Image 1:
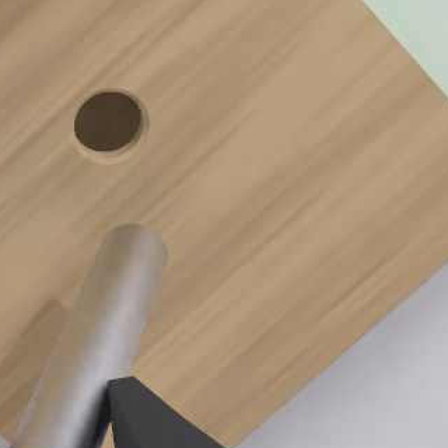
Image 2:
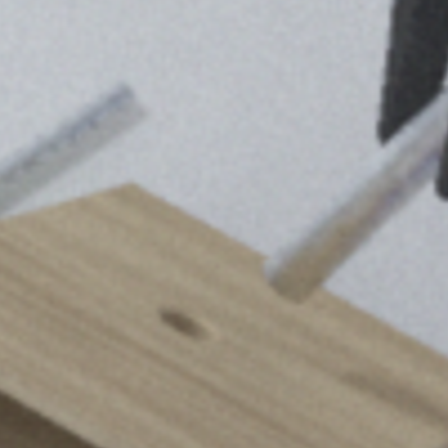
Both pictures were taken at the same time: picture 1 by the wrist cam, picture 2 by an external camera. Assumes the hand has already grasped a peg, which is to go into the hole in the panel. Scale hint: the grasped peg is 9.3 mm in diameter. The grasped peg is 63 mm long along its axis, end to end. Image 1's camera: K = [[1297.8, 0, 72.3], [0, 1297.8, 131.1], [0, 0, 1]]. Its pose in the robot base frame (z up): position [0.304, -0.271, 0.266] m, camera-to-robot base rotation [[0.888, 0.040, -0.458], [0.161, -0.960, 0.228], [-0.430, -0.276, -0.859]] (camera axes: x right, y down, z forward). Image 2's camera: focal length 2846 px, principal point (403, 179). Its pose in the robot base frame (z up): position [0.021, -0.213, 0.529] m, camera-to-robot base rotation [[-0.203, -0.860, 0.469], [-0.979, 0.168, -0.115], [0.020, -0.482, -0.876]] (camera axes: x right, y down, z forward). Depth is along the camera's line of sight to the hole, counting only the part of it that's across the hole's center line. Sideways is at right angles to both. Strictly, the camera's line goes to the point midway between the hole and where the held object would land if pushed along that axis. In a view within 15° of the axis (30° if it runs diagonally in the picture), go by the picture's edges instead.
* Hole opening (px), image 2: (189, 323)
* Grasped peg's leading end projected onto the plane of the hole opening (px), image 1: (121, 221)
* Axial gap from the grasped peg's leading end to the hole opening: 10 mm
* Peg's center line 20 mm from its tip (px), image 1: (98, 341)
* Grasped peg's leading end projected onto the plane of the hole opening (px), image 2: (260, 336)
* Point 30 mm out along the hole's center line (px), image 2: (261, 162)
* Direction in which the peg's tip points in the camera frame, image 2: [-0.64, 0.61, 0.46]
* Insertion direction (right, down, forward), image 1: [-0.13, -0.34, 0.93]
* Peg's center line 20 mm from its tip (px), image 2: (361, 208)
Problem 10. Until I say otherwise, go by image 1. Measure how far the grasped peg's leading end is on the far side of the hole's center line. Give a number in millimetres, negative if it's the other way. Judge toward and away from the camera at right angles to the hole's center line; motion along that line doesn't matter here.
14
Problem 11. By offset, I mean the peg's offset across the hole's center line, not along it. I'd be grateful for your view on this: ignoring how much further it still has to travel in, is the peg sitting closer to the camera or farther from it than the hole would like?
farther
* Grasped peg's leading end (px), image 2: (284, 281)
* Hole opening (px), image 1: (109, 126)
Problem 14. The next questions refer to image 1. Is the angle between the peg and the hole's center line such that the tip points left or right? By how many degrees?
24 deg right
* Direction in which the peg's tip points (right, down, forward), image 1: [0.26, -0.46, 0.85]
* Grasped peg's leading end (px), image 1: (134, 253)
